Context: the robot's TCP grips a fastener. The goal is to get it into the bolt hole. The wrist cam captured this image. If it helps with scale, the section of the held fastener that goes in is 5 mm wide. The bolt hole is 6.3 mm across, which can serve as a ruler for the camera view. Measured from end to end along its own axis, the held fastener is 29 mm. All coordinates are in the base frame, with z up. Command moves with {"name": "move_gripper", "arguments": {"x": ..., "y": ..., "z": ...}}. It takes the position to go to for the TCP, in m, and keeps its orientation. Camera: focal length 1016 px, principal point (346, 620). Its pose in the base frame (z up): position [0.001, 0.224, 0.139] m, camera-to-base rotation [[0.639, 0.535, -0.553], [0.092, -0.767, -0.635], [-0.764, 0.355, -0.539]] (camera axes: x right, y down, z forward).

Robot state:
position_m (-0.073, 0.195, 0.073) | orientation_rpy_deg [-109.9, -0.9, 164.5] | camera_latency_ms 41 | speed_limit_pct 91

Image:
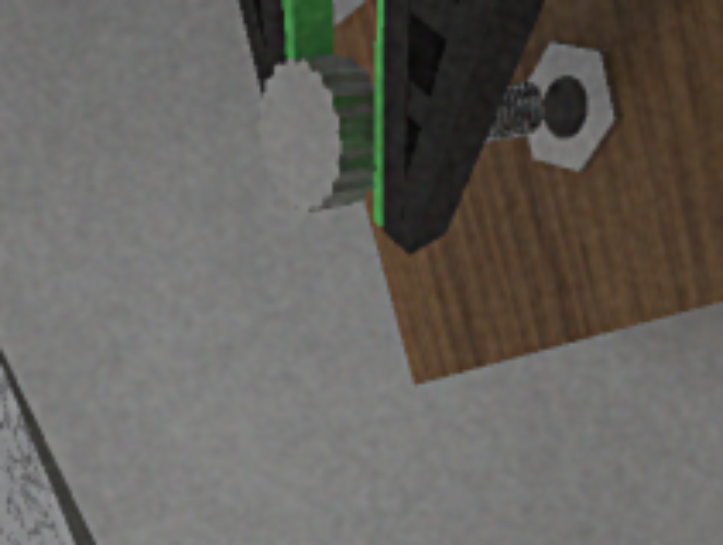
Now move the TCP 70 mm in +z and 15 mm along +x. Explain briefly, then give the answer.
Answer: Now at (-0.073, 0.195, 0.073)
Move by (0.015, 0.000, 0.070)
x: -0.073 + 0.015 = -0.058
y: 0.195 + 0.000 = 0.195
z: 0.073 + 0.070 = 0.143
Final answer: {"name": "move_gripper", "arguments": {"x": -0.058, "y": 0.195, "z": 0.143}}
